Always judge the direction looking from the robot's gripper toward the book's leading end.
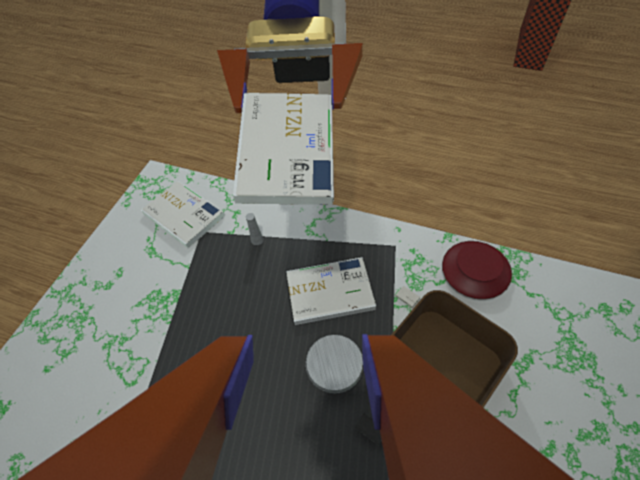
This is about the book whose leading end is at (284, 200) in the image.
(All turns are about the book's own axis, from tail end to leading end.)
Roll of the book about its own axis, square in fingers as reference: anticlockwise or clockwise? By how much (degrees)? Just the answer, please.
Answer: 4.7° anticlockwise
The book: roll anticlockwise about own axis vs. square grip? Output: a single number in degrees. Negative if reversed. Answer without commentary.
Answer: 4.7
